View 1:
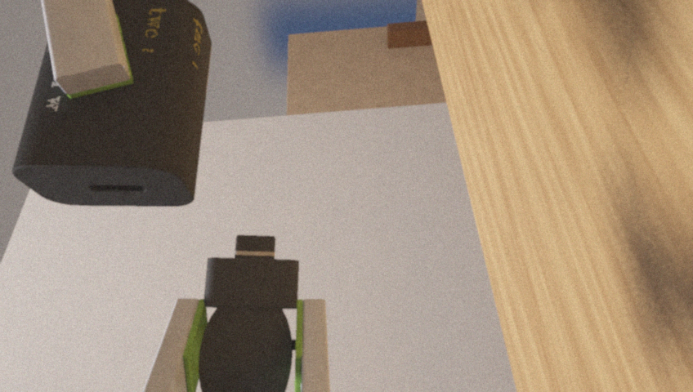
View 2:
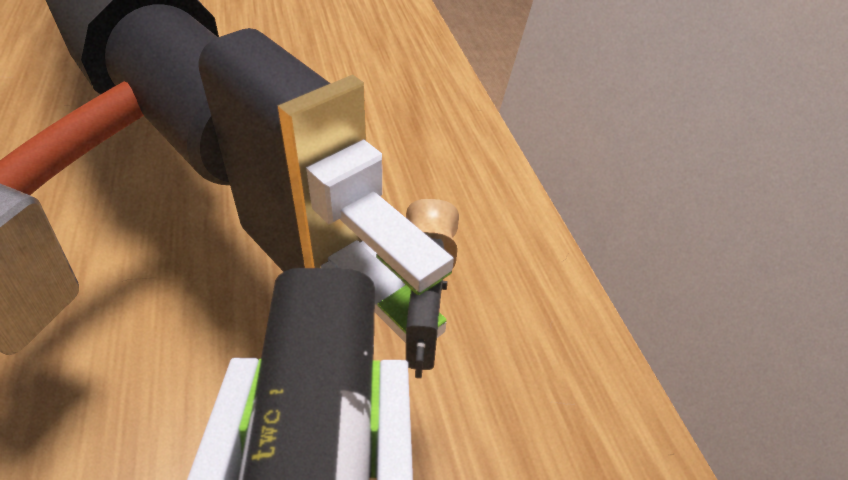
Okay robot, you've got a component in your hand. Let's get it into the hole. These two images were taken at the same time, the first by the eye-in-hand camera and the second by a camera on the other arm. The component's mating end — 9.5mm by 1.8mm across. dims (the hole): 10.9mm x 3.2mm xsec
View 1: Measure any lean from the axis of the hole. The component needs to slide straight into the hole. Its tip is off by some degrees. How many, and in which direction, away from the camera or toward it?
6 degrees, toward the camera.
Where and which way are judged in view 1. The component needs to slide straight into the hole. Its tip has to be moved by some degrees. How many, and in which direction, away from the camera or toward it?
6 degrees, away from the camera.
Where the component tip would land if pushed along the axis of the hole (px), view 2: [419, 380]
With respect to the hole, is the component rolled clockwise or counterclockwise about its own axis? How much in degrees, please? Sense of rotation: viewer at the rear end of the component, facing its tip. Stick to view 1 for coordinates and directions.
2° clockwise
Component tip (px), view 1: [256, 236]
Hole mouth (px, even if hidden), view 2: [327, 319]
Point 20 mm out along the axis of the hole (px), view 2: [334, 251]
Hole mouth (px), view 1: [117, 188]
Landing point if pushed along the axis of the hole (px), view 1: [256, 224]
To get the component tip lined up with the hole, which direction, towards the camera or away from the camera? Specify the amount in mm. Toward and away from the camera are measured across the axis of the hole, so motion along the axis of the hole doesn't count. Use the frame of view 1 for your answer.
14.3 mm towards
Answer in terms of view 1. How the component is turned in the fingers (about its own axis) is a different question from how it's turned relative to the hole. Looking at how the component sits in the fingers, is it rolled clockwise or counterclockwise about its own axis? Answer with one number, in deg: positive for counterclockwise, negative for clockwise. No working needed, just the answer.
0
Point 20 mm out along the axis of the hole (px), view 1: [99, 286]
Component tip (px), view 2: [418, 369]
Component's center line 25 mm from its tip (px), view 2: [425, 291]
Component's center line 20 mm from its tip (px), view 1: [250, 320]
